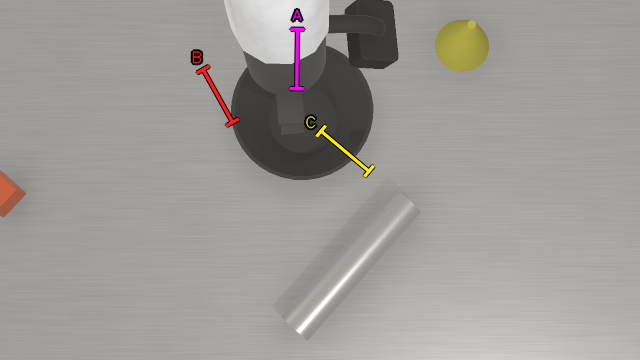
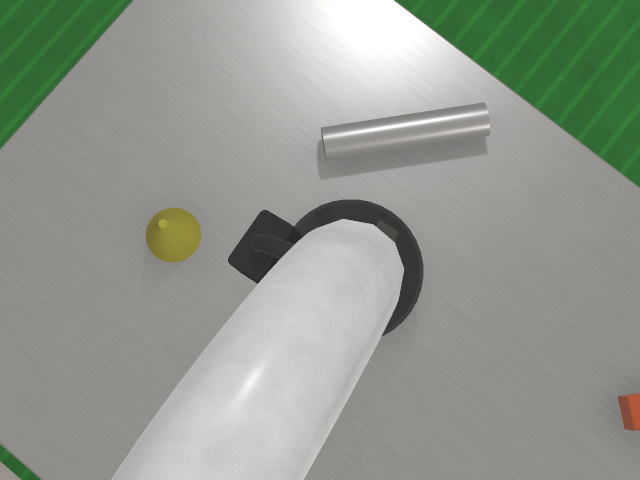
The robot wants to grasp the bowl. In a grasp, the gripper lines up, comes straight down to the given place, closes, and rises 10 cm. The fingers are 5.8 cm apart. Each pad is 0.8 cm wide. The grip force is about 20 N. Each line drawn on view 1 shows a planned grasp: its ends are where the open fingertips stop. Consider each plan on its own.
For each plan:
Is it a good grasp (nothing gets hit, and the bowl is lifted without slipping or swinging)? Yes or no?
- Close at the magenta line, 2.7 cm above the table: No
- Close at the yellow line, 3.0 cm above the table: No
